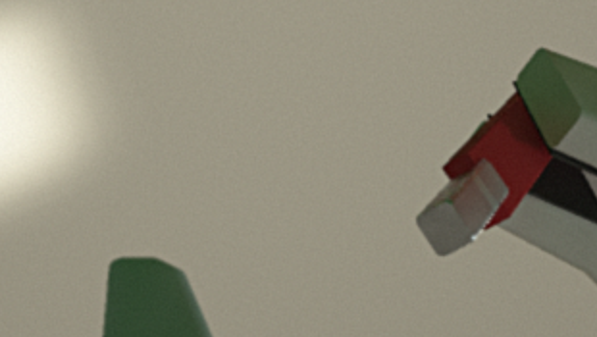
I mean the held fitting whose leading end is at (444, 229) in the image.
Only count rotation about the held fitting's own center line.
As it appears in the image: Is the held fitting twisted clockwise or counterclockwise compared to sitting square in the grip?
clockwise
